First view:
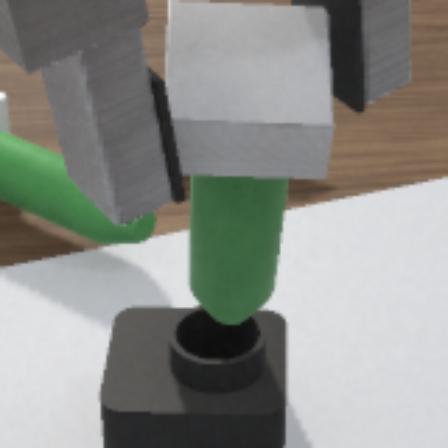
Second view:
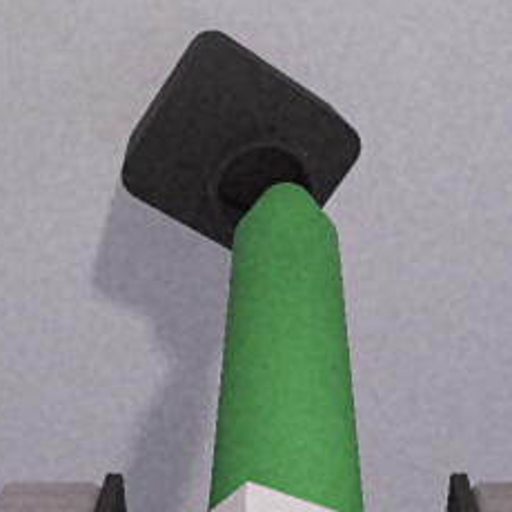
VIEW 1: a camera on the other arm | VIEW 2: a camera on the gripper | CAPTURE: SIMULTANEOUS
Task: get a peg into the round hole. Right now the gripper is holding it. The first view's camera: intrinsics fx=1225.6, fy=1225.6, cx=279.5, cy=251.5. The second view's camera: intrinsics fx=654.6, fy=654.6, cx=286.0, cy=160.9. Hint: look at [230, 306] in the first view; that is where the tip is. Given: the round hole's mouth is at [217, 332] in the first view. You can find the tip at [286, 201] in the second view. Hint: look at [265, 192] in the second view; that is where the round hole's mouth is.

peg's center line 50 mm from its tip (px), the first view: [239, 187]
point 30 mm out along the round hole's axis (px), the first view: [216, 237]
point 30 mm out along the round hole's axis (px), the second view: [285, 248]
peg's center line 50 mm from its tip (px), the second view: [286, 402]
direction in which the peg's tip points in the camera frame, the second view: [0.00, -0.59, 0.80]
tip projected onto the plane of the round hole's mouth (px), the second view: [281, 190]
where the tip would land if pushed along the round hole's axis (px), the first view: [230, 327]
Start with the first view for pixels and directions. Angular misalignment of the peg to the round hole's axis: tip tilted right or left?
left
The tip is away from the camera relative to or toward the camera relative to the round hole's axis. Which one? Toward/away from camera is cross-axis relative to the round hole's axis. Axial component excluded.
away
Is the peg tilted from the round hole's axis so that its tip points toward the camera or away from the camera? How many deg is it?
away, 20.1°
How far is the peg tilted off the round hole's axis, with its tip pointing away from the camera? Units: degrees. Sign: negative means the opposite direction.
20.1
